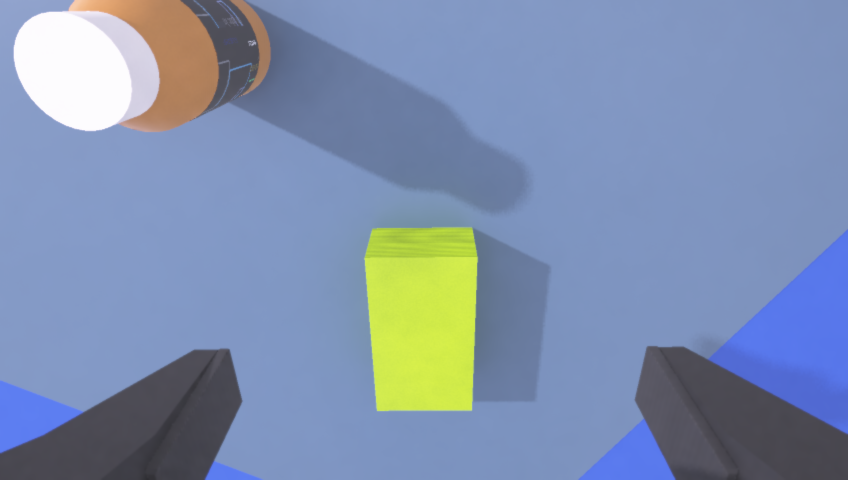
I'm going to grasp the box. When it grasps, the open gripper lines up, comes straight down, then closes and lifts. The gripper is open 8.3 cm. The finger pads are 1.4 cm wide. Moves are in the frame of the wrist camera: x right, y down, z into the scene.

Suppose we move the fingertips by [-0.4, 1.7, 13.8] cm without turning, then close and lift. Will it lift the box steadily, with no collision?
Yes
